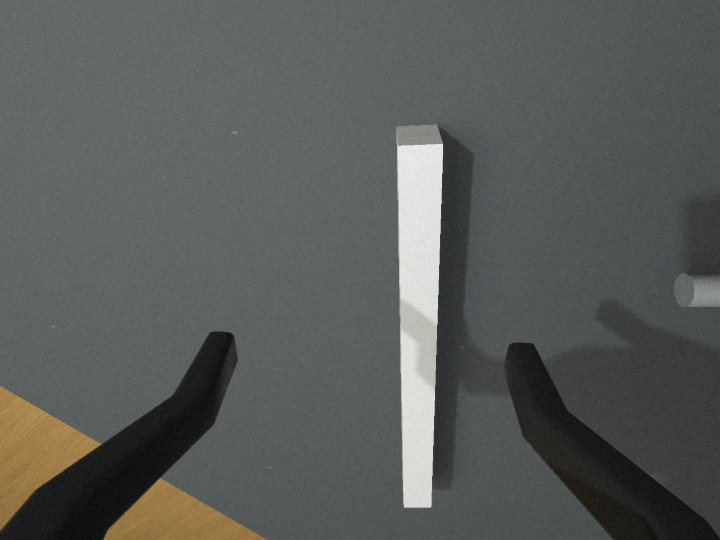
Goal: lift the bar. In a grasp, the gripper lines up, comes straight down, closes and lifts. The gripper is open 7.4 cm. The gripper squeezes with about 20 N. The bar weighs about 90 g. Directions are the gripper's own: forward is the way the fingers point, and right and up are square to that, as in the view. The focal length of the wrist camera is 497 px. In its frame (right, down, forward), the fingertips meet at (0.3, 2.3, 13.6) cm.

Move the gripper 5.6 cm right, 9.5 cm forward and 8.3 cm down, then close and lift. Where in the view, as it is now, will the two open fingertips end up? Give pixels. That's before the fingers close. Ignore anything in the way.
(406, 351) and (548, 356)

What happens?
A finger hits the bar on the way in.

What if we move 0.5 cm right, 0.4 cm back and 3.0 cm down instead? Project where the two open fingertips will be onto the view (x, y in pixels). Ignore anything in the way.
(262, 433) and (509, 443)

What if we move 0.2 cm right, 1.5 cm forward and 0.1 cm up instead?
(254, 311) and (502, 320)

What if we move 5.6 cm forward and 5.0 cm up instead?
(261, 110) and (495, 116)

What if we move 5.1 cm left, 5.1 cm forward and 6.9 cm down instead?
(169, 387) and (337, 394)

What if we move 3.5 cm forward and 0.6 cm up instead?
(260, 263) and (486, 271)

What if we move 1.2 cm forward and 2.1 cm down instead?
(253, 374) and (486, 383)
